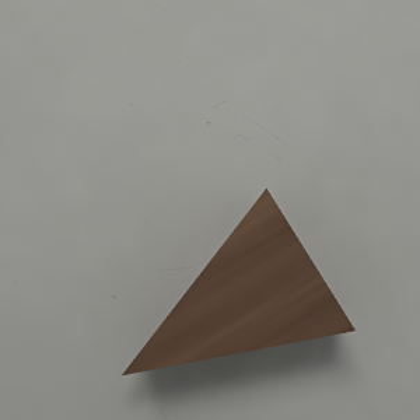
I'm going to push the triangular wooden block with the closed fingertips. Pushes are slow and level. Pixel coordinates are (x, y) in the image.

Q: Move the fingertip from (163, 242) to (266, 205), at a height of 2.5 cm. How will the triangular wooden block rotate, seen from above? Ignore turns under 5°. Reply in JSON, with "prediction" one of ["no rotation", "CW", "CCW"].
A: {"prediction": "CW"}
